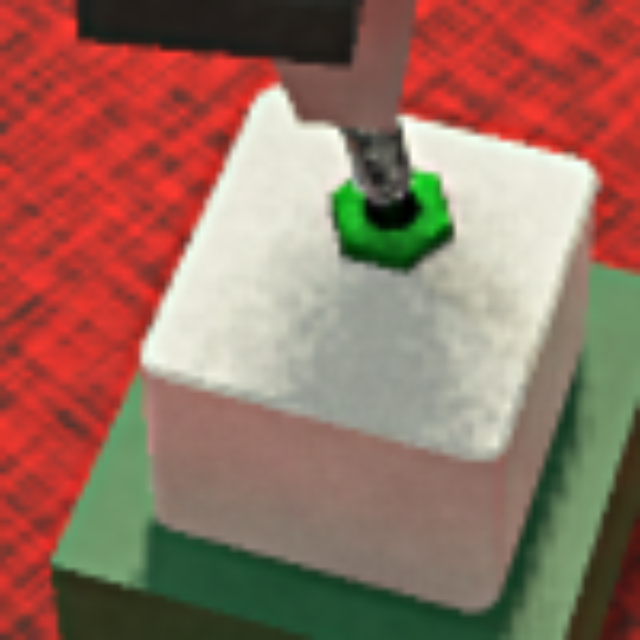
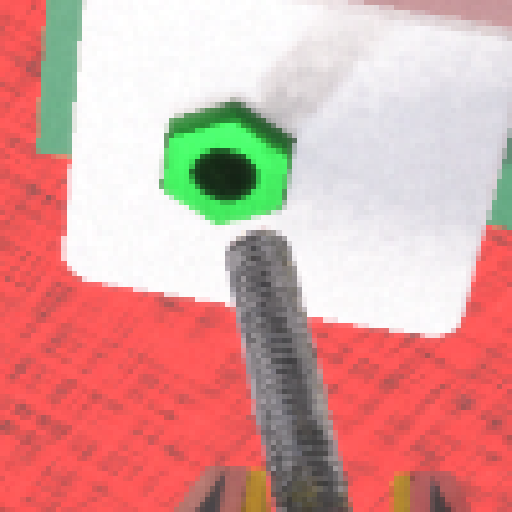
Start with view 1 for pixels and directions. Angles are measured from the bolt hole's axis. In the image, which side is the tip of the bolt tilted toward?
Right
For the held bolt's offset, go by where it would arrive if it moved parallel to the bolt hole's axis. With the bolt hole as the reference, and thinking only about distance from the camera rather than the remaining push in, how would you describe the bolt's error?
Closer to the camera than the target
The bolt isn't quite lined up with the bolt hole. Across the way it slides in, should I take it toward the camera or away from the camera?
away
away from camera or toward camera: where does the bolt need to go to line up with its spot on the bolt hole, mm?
away from camera, 4 mm
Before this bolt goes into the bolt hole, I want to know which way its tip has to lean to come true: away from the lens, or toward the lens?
Toward the lens
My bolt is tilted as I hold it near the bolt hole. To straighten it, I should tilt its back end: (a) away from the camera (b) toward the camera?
a
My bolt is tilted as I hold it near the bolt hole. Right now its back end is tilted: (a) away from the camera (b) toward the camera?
b
